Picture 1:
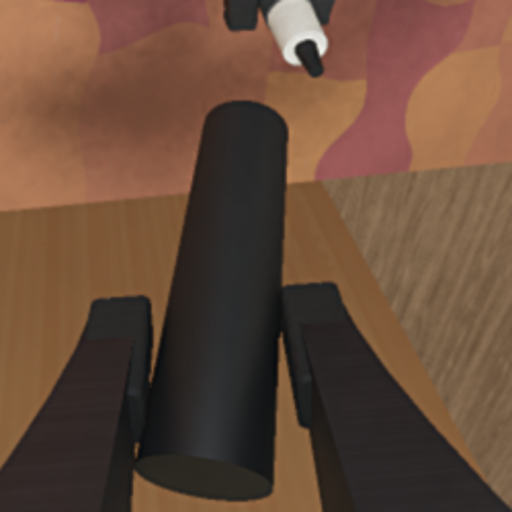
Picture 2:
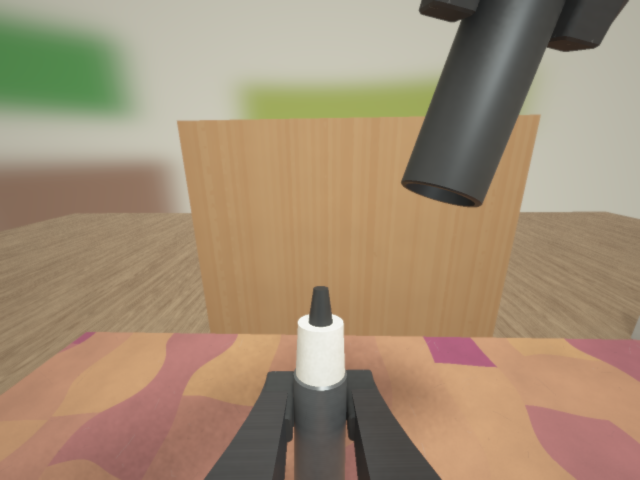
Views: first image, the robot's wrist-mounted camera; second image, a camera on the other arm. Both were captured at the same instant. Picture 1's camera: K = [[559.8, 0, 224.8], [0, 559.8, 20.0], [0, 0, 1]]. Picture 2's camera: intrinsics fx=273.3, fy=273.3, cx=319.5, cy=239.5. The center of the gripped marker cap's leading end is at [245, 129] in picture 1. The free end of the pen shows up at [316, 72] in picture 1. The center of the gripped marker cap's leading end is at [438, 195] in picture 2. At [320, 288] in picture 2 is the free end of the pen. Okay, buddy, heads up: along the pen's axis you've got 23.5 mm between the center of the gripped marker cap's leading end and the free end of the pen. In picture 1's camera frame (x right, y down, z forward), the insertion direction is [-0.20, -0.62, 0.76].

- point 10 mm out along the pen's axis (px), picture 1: [330, 101]
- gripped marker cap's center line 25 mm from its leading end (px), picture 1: [231, 245]
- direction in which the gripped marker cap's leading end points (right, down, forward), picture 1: [0.12, -0.60, 0.79]
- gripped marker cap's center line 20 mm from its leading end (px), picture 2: [474, 103]
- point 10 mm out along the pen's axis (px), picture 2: [321, 249]
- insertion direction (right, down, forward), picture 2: [-0.01, 0.99, 0.12]
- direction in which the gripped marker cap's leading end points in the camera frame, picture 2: [-0.33, 0.94, 0.11]
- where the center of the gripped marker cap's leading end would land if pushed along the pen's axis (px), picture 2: [432, 300]
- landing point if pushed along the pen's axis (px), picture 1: [222, 51]
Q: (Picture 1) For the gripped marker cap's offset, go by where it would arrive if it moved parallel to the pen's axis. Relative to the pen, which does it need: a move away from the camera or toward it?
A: away
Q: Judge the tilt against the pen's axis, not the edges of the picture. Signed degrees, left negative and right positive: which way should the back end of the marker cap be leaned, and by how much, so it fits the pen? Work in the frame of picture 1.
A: +17°
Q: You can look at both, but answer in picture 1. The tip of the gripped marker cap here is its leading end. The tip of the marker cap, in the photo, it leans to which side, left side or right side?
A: right
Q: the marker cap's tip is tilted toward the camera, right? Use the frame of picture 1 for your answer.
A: no
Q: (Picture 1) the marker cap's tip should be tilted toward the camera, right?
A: yes
